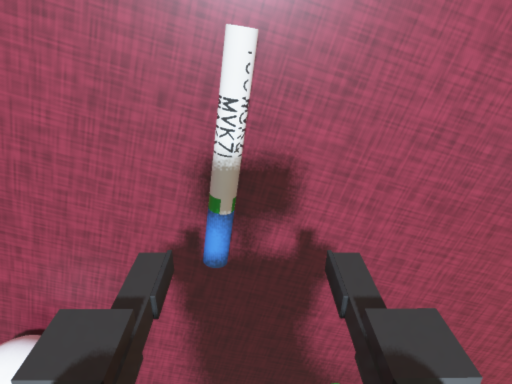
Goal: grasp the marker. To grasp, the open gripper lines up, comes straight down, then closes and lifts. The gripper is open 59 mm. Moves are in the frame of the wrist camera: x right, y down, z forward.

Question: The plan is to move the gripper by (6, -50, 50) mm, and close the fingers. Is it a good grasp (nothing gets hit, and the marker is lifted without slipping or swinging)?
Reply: No

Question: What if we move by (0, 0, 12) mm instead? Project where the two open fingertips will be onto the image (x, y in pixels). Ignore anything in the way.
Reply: (180, 253) and (319, 254)

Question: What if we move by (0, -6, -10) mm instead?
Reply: (166, 250) and (331, 250)

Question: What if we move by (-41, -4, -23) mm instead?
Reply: (26, 260) and (213, 260)

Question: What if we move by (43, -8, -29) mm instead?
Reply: (294, 252) and (491, 252)

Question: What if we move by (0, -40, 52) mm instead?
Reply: (197, 166) and (305, 167)

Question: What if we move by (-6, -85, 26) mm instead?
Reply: (174, 65) and (301, 66)

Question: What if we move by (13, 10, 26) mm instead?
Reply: (216, 270) and (342, 270)

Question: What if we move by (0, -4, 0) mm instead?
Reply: (173, 249) and (325, 249)
